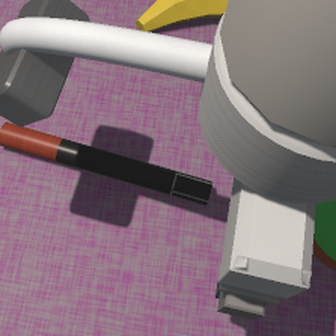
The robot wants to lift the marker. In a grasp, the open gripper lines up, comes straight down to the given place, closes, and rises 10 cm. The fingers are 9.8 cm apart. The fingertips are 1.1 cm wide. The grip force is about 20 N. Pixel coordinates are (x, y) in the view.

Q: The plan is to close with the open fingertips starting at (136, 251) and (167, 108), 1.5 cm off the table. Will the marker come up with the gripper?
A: No.
